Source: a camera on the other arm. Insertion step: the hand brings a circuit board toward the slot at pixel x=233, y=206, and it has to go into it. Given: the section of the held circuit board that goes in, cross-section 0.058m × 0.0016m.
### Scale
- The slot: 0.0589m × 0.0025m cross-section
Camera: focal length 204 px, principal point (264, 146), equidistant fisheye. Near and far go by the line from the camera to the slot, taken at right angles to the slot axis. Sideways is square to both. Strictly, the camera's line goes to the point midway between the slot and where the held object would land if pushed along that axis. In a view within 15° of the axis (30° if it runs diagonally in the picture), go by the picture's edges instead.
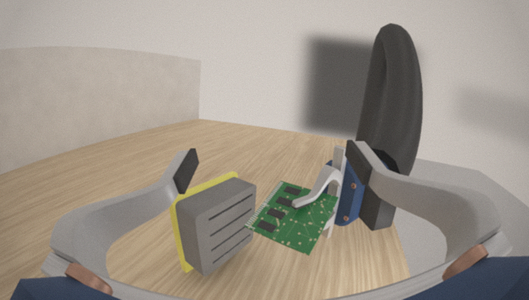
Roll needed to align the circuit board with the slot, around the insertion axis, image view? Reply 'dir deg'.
cw 22

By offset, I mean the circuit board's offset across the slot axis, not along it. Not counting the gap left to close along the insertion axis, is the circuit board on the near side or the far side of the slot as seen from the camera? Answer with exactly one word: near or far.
far

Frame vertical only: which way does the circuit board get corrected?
Toward the bottom

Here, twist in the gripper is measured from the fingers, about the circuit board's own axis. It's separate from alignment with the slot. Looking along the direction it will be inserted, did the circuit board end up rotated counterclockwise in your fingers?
Yes

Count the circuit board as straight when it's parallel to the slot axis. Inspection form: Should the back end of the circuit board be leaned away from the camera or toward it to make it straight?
The back end should be leaned 3° away from the camera.

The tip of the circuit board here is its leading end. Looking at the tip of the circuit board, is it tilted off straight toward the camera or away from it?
Away
